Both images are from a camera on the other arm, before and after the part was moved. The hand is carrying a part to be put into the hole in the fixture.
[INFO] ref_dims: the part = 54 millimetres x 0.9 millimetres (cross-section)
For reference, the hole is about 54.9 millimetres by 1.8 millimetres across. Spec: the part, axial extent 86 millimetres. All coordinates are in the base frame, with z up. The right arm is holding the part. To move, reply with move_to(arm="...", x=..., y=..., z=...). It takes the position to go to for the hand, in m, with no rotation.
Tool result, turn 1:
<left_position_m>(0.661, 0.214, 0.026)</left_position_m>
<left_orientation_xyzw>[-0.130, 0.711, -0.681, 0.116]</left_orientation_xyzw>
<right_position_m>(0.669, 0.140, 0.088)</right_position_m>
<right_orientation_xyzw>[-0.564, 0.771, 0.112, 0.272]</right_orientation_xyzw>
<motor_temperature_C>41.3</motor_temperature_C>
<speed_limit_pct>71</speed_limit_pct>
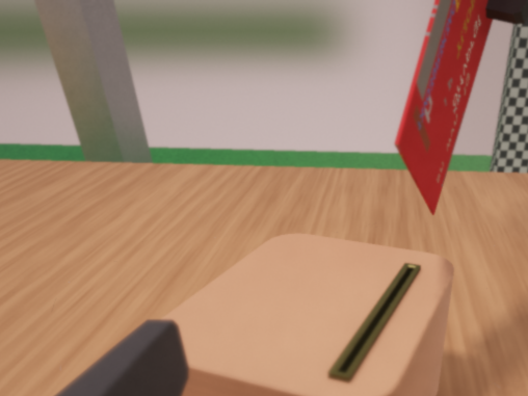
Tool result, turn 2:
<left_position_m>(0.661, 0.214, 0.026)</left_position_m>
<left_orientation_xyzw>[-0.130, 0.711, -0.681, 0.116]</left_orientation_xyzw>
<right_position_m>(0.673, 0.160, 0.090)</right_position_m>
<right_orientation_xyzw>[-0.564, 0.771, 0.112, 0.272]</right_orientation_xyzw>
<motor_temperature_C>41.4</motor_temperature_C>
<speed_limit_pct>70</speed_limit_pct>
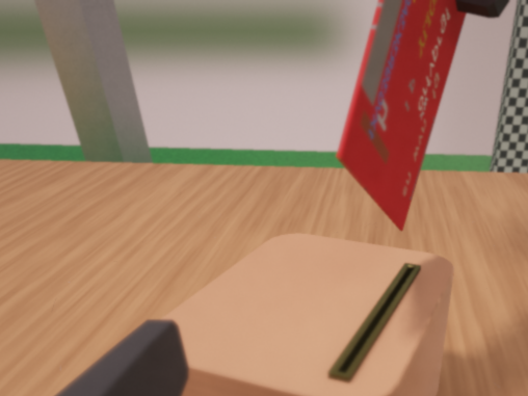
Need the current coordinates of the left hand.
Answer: (0.661, 0.214, 0.026)
